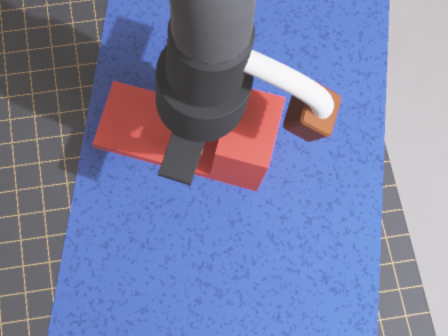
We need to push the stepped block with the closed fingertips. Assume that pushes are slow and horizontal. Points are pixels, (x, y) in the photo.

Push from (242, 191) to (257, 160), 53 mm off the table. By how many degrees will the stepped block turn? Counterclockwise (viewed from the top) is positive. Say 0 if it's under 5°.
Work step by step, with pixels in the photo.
In the photo, it goes mostly up.
The center of mass is at (222, 136). Projected to the push's height, it's at (225, 123).
The push's line passes right of the center of mass.
Pushing up, right of the center of mass, turns it counterclockwise.
Answer: 17
